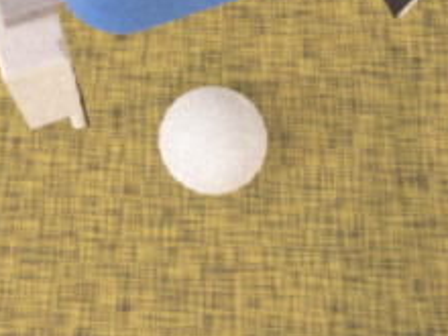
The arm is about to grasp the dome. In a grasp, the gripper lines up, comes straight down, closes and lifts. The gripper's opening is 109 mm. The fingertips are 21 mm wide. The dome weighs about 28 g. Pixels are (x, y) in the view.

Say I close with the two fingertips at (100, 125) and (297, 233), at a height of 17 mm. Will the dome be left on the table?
Yes.
